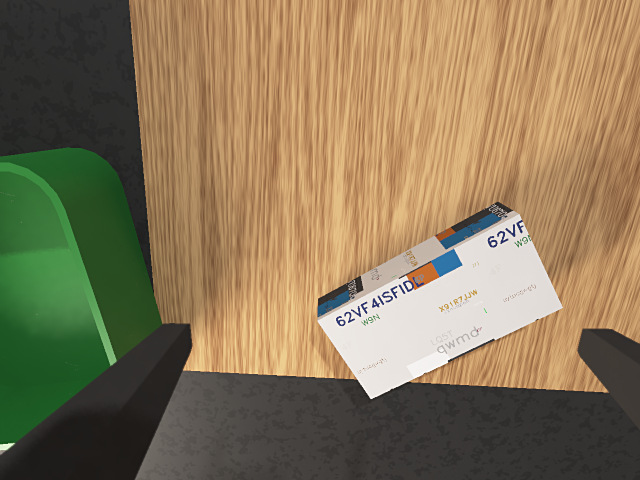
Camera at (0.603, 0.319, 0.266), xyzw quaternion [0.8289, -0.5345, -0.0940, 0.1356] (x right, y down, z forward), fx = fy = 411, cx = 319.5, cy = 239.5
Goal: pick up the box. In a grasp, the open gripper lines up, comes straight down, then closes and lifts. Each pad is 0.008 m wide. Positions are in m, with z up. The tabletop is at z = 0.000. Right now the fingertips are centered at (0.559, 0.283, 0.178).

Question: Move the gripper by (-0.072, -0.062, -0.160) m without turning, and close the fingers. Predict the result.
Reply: A finger hits the box on the way in.
